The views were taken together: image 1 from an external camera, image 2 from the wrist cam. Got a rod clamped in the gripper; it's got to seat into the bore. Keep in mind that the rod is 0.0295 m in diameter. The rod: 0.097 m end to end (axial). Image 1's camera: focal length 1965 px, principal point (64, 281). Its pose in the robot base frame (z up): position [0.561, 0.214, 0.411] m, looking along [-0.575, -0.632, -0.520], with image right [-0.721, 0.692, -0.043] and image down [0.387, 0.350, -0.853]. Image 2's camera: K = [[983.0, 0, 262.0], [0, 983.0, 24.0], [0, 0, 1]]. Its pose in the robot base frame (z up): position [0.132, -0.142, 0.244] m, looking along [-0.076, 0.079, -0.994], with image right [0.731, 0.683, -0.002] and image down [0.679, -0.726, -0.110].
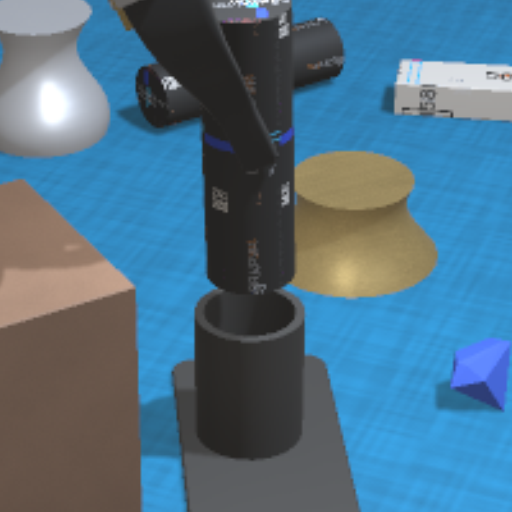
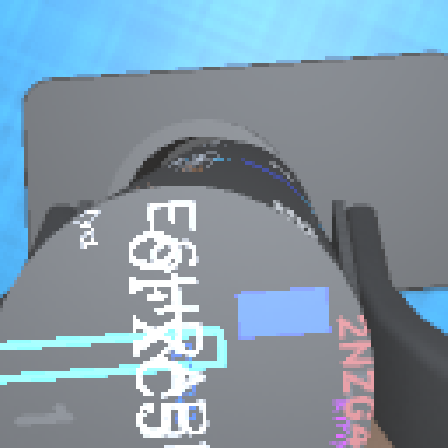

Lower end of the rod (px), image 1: (250, 271)
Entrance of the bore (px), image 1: (249, 311)
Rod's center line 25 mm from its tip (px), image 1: (249, 206)
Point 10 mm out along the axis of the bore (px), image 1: (249, 286)
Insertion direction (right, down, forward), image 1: [0.04, 0.85, 0.52]
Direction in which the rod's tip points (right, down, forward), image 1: [0.07, 0.85, 0.52]
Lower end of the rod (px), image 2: (227, 225)
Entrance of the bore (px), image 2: (203, 217)
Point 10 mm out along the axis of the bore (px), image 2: (199, 221)
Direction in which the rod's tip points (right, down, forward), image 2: [0.00, 0.08, 1.00]
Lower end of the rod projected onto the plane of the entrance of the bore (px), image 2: (231, 216)
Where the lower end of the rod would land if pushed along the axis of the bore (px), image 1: (250, 320)
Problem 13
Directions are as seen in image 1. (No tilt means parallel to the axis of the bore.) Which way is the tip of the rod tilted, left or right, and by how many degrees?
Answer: Right, 1.6 degrees
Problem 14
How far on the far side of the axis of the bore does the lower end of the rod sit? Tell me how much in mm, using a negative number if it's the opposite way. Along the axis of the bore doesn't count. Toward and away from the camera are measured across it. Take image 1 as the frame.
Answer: -5.5
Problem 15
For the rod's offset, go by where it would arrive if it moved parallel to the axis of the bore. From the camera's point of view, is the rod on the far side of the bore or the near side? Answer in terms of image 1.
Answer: The near side
